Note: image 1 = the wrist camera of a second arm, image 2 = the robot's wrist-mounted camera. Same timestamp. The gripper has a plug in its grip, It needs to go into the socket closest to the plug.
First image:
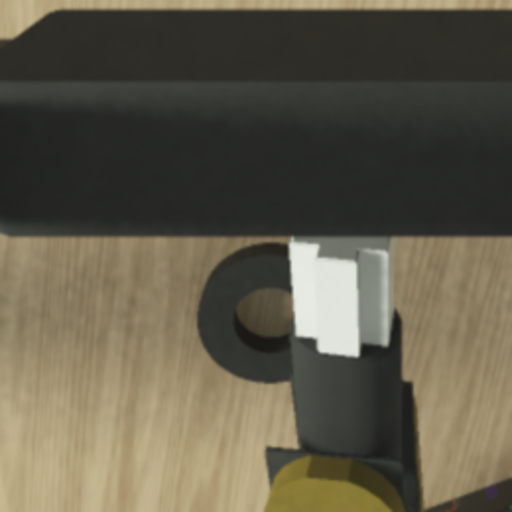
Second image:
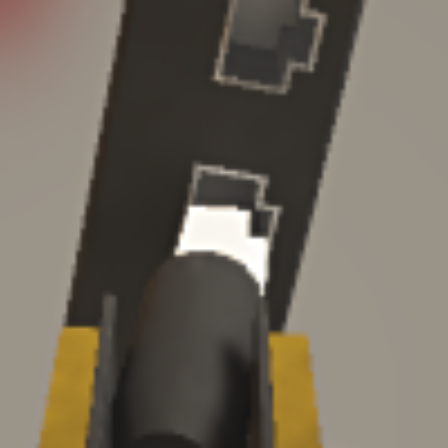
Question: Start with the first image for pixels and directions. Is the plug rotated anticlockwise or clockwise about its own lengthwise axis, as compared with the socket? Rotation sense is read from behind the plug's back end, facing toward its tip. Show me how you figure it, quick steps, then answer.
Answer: Across its tip, its midline runs from [296, 225] to [391, 234]
Matched to the socket, that would run from [294, 230] to [391, 229]
So it's rolled about 10° anticlockwise
So: anticlockwise

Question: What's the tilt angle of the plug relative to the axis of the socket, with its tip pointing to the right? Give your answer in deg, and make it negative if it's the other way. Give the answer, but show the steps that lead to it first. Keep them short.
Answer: Tip at [343, 230]
30 mm back along its center line: [349, 402]
If it were straight, that would be at [344, 421]
The difference has a component of 5.3 px to the right
At about 7.32 px/mm, that's 5.3 / 7.32 = 0.7 mm
Its back end leans asin(0.7 / 30) = 1° that way, so its tip points to the left
So: -1

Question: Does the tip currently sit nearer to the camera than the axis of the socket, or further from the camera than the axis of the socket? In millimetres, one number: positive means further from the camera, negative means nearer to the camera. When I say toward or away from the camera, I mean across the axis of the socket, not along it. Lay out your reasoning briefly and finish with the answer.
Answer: The first image: tip at [343, 230], socket at [328, 192]
The second image: tip at [217, 255], socket at [219, 223]
Let g be the gap along the axis, d the offset away from the first image's camera, and s the offset to the right in the first image
s ≈ 1.8 mm
In the first image it looks 4.5 mm out along the axis: 0.87 g - 0.5 d + 0.01 s = 4.5
In the second image it looks -0.4 mm across the axis (right is positive): -0.96 d - 0.27 s = -0.4
Solving: g = 5.1 mm, d = -0.1 mm
So: -0.1

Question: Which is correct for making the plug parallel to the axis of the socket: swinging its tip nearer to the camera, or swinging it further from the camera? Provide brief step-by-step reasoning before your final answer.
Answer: Tip at [343, 230]
30 mm back along its center line: [349, 402]
If it were straight, that would be at [344, 421]
The difference has a component of 17.7 px further from the camera
At about 5.68 px/mm, that's 17.7 / 5.68 = 3.1 mm
Its back end leans asin(3.1 / 30) = 6° that way, so its tip points nearer to the camera
So: further

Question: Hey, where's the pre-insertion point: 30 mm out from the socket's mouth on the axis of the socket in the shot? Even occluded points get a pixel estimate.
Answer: [330, 391]

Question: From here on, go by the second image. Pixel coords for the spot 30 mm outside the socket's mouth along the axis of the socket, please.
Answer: [225, 340]

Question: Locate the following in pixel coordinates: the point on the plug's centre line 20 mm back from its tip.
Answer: [200, 333]

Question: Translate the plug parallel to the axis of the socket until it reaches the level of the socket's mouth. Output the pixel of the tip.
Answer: [217, 237]

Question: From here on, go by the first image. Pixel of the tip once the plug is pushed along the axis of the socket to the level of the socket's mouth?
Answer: [342, 192]

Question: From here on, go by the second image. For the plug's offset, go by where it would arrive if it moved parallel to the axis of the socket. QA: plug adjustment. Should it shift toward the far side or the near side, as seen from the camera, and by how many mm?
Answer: Near side, 1.7 mm

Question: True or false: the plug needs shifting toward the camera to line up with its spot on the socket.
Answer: True

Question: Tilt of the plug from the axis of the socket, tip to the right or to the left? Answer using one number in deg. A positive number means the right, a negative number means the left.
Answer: 6

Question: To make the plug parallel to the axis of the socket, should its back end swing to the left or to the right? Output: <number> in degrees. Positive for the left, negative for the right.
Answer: -6

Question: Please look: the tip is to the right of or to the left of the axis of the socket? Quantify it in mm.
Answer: 0.4 mm left
